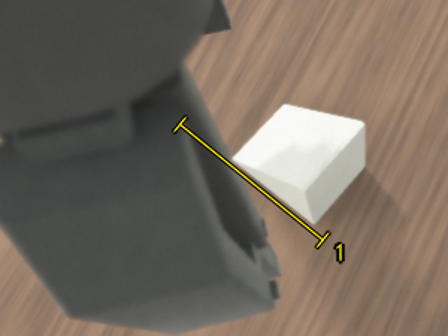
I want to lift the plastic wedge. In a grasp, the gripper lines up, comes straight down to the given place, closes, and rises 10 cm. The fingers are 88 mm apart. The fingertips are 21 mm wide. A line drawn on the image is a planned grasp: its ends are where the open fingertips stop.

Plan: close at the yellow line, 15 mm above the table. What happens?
It slips out as the fingers close.
